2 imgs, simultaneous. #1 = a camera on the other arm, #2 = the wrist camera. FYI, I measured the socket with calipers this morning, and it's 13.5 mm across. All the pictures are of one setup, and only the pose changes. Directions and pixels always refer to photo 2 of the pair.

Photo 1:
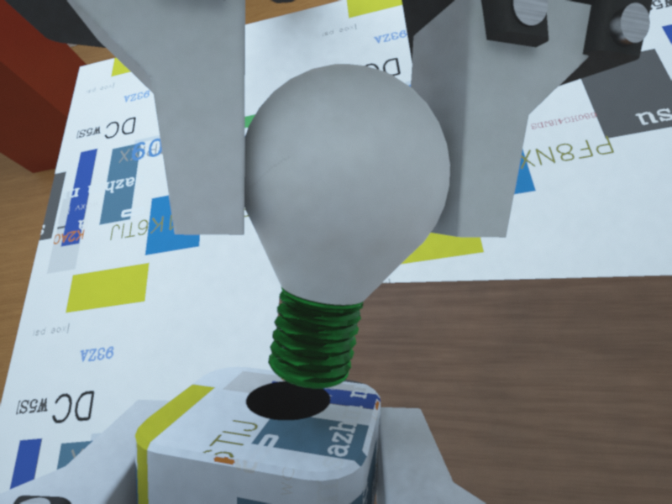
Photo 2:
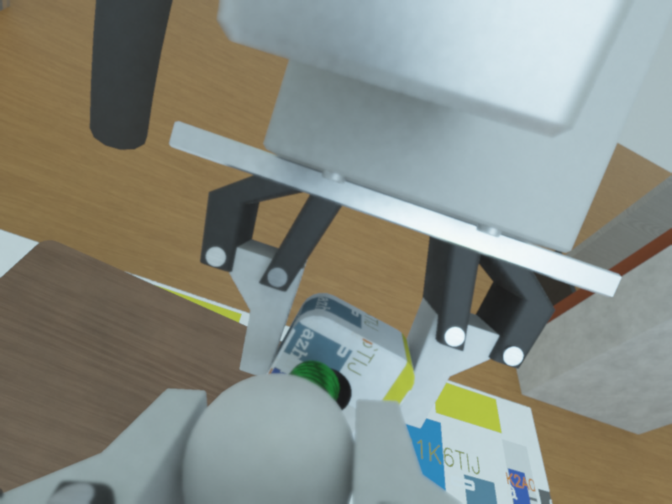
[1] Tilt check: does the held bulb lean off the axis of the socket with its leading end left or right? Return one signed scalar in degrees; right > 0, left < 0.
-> 8
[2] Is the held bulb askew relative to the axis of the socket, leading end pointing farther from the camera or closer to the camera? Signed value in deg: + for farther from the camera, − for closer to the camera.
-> 6
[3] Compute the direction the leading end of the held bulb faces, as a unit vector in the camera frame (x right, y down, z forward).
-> [0.19, -0.13, 0.97]
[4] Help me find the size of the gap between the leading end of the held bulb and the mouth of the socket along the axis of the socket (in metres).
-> 0.0078 m

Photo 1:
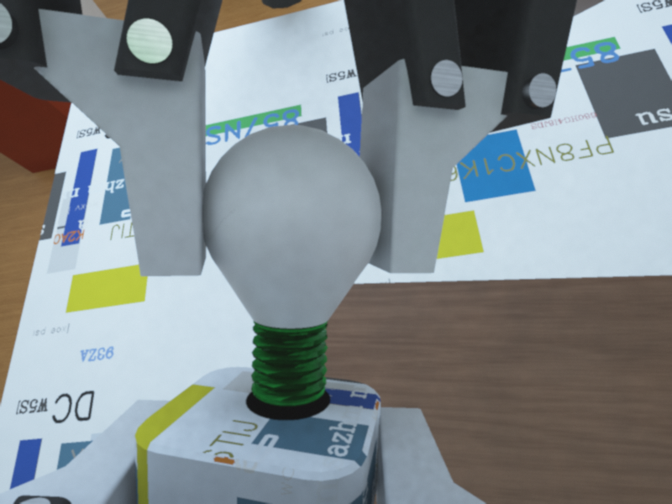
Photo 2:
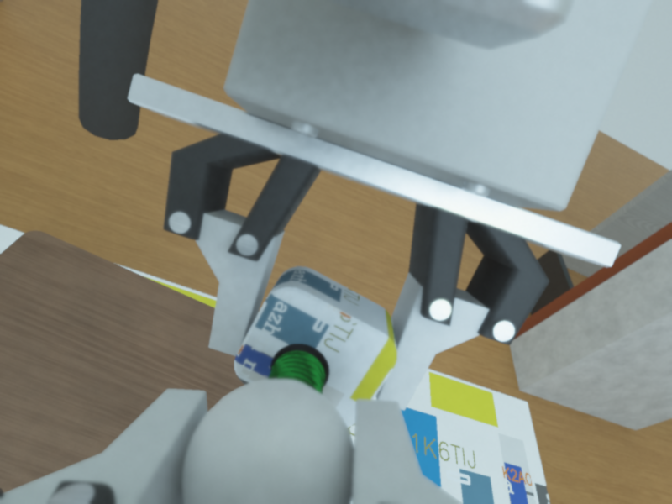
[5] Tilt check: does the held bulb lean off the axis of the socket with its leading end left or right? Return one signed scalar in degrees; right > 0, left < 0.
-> 0
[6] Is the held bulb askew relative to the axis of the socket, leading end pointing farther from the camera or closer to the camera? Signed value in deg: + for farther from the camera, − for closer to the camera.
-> 0
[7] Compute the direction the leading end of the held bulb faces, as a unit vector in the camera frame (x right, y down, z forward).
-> [0.07, -0.26, 0.96]
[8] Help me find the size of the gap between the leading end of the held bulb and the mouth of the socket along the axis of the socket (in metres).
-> 0.0016 m

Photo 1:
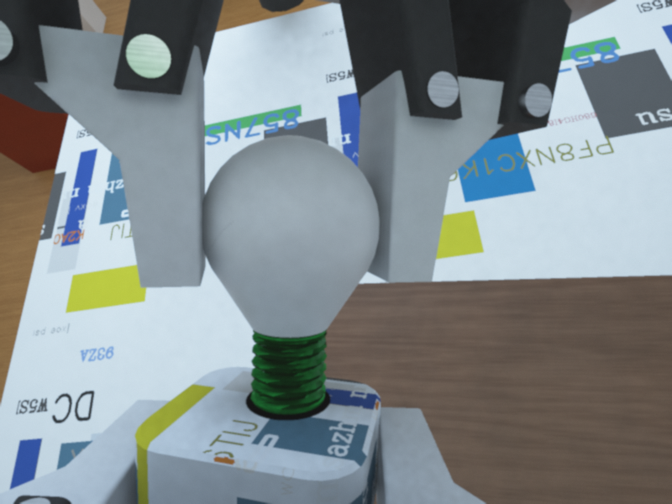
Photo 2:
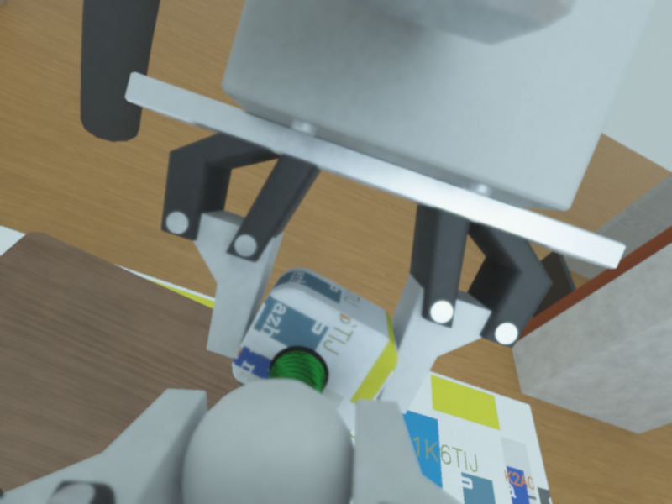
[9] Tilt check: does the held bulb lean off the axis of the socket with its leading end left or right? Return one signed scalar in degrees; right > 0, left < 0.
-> 0
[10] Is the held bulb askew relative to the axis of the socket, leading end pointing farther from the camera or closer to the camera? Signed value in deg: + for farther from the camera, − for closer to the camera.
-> 0
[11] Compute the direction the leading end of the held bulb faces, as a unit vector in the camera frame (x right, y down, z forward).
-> [0.07, -0.26, 0.96]
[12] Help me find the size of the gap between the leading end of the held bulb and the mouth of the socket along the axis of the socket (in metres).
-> 0.0001 m

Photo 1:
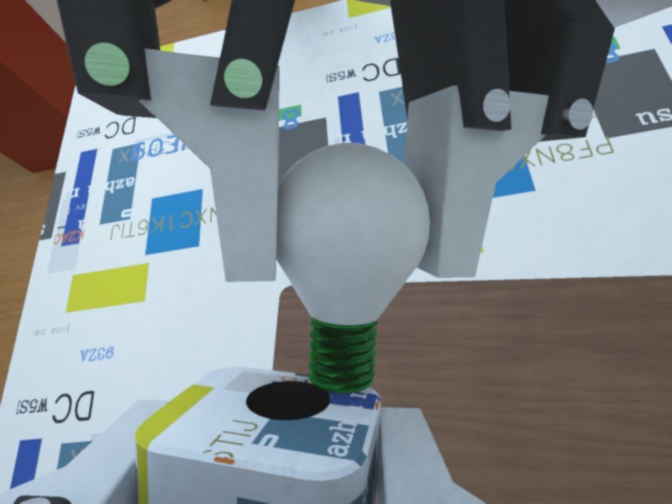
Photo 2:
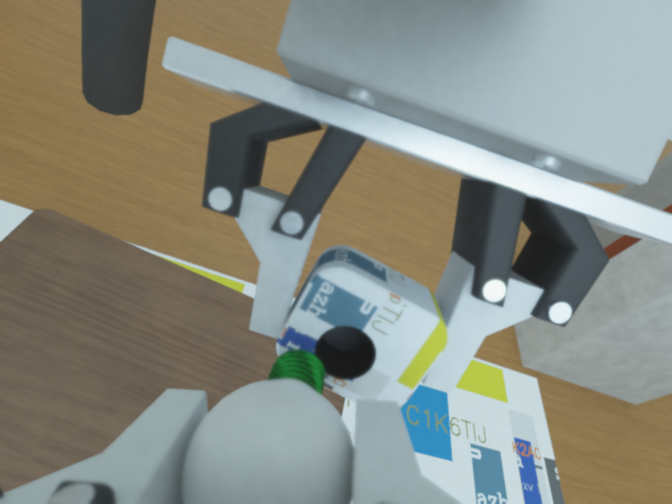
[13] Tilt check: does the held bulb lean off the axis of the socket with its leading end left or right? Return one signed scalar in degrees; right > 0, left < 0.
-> 0
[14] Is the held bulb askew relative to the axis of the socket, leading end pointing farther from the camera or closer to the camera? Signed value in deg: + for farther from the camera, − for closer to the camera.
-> 2
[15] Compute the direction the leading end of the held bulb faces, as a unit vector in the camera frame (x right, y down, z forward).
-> [0.07, -0.28, 0.96]
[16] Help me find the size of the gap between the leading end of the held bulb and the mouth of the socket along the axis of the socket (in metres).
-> 0.0003 m

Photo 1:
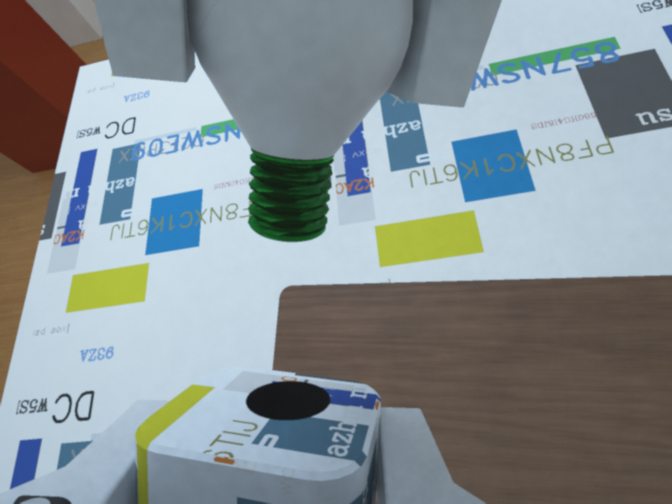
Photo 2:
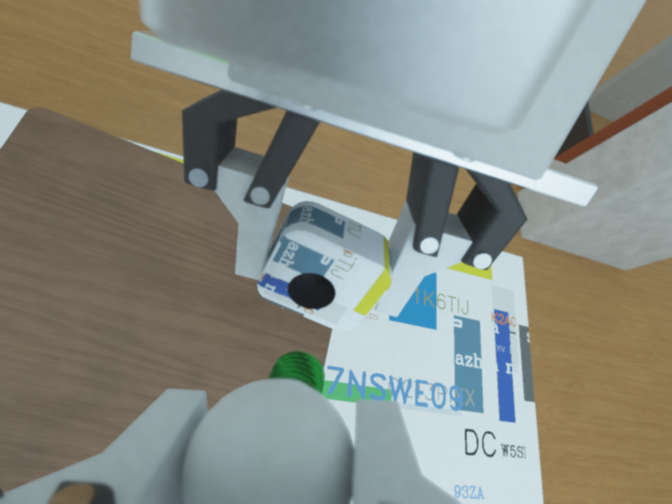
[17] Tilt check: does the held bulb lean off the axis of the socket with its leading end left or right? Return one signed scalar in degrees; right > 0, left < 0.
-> 3
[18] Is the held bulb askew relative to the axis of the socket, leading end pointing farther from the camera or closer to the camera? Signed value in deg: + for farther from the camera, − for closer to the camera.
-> 21
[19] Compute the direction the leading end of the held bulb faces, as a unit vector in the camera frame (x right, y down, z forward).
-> [0.07, -0.26, 0.96]
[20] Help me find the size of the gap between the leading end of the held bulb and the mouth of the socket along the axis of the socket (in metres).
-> 0.0277 m
